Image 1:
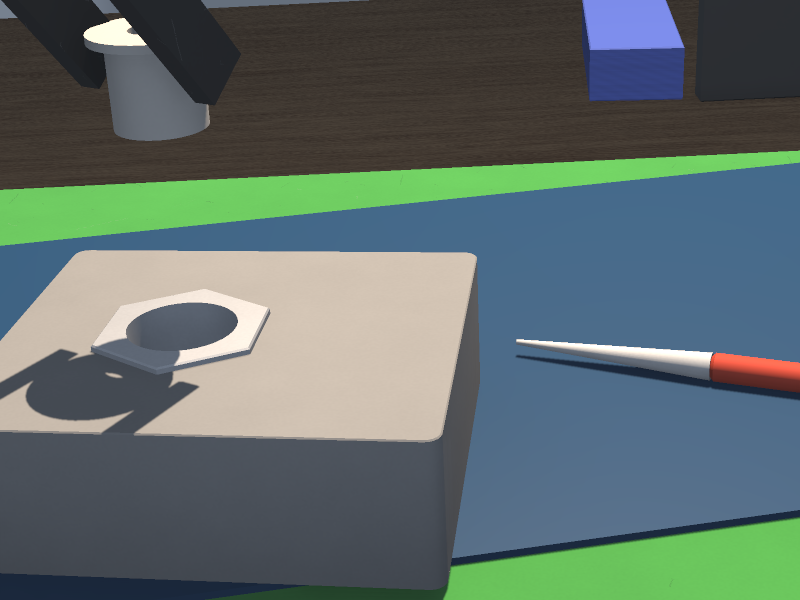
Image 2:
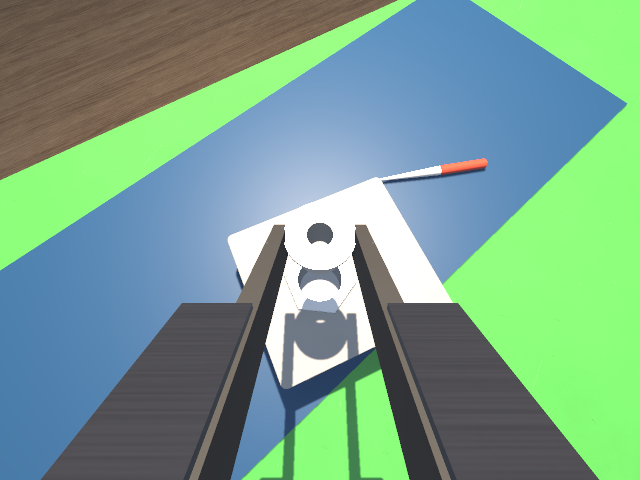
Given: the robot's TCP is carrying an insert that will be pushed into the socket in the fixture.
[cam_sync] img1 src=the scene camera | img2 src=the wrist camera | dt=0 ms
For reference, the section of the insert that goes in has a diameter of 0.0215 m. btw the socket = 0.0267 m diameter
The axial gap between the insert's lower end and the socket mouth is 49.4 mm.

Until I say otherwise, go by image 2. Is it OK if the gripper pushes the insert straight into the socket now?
Yes. It's lined up and straight, so push it straight in.
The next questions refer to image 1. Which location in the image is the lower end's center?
[162, 125]
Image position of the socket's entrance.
[182, 325]
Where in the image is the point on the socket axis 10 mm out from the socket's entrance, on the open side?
[177, 287]
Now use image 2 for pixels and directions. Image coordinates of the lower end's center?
[319, 251]
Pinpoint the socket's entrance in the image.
[319, 279]
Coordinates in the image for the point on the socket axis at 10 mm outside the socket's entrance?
[319, 275]
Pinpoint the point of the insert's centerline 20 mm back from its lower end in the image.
[319, 236]
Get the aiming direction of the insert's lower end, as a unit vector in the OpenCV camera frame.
[0.00, 0.34, 0.94]
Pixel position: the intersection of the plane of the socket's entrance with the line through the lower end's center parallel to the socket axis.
[319, 276]
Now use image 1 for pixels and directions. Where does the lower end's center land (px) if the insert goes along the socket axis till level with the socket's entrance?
[186, 323]
